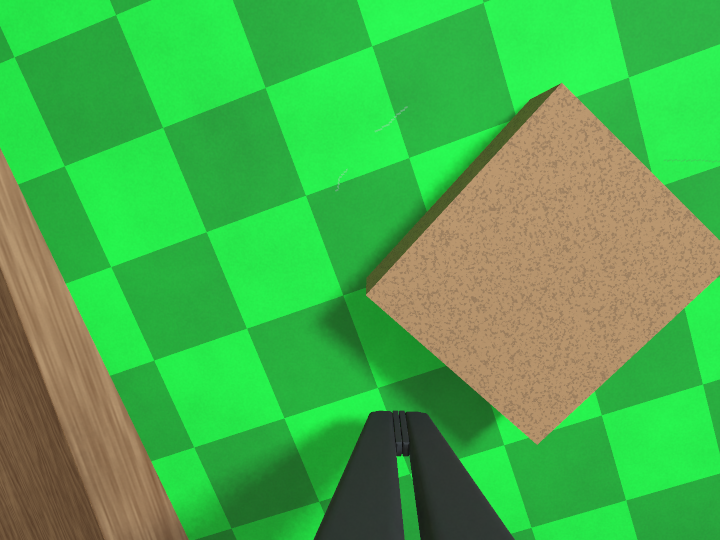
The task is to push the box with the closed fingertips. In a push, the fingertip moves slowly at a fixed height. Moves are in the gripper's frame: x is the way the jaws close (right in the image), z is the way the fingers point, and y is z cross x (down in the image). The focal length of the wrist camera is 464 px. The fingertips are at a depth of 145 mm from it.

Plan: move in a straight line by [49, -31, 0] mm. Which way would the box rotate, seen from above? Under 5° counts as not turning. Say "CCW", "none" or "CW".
CCW
